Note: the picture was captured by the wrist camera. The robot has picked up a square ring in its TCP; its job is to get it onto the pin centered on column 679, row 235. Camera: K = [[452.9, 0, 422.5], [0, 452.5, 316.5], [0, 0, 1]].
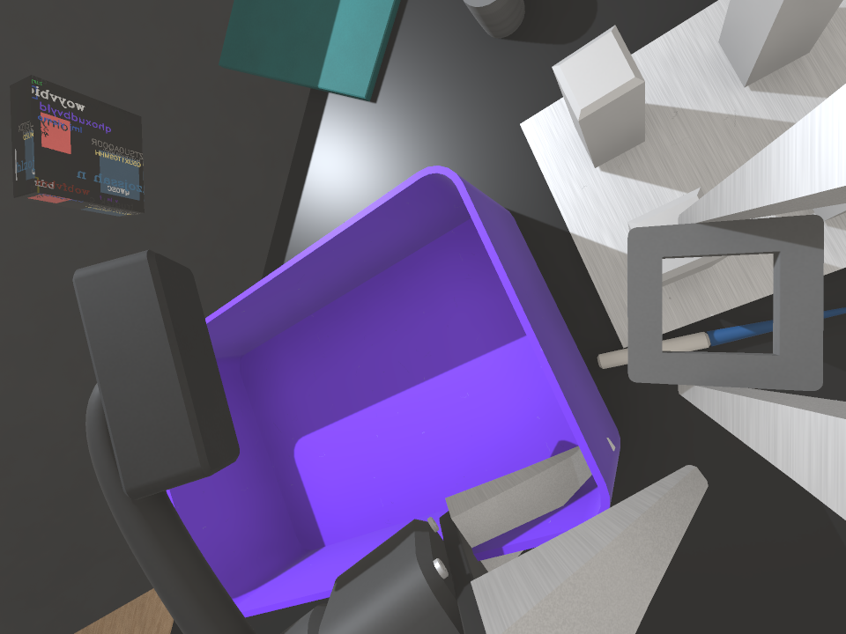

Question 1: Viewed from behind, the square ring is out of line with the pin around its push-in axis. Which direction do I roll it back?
Counterclockwise

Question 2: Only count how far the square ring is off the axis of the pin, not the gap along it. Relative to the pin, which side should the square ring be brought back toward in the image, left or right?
Left

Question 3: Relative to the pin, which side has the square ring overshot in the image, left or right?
Right

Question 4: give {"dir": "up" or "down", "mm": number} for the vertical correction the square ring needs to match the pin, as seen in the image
{"dir": "up", "mm": 19.8}

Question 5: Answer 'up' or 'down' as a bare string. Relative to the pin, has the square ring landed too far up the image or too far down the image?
down

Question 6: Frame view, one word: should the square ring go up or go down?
up
